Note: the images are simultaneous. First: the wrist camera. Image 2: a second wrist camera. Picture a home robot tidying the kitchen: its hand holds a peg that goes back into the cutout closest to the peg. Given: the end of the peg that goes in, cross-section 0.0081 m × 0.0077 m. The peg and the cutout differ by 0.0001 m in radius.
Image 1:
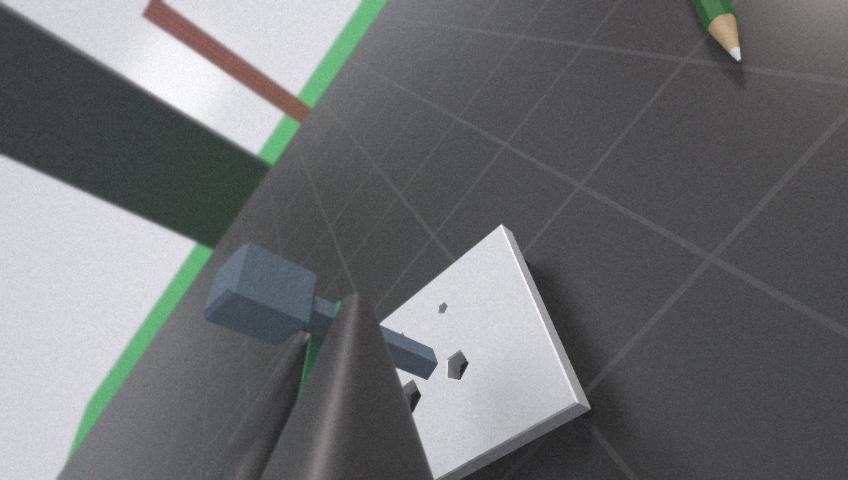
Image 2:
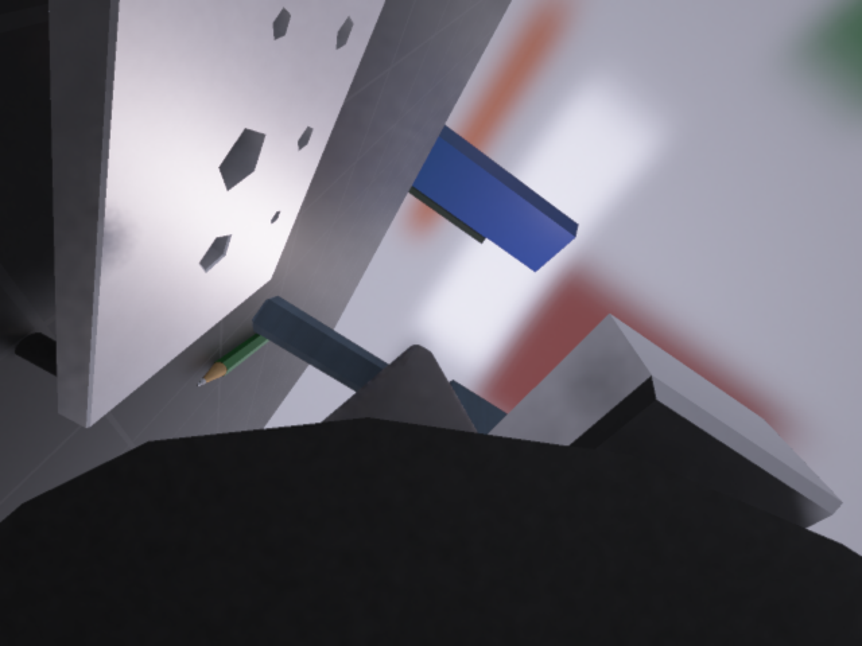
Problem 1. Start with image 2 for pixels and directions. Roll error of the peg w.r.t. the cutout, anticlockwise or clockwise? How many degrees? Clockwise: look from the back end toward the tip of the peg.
clockwise, 9 degrees
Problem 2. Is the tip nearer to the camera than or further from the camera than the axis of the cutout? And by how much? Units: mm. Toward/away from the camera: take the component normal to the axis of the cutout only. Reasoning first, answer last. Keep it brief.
Image 2: tip at [262, 311], cutout at [216, 252]
Image 1: tip at [428, 365], cutout at [456, 366]
Let g be the gap along the axis, d the offset away from image 2's camera, and s the offset downward in image 2
s ≈ 4.7 mm
In image 2 it looks 11.9 mm out along the axis: 0.94 g + 0.35 d - 0.01 s = 11.9
In image 1 it looks 2.6 mm across the axis (down is positive): -1.0 d - 0.02 s = 2.6
Solving: g = 13.7 mm, d = -2.7 mm
Answer: nearer, 2.7 mm
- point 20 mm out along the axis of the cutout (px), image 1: [404, 343]
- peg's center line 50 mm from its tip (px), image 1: [248, 289]
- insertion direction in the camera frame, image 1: [0.71, 0.45, 0.54]
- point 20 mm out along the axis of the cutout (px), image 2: [306, 309]
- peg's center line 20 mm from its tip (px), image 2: [353, 366]
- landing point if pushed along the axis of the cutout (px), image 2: [195, 269]
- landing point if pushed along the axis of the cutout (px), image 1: [463, 379]
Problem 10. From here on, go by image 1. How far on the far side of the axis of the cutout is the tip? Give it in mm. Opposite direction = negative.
-4.7
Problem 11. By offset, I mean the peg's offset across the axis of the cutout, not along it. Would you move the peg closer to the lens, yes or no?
No
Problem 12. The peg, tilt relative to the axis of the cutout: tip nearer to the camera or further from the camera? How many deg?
0 degrees
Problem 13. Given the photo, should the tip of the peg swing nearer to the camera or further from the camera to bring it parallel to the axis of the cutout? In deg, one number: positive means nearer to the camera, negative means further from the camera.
0
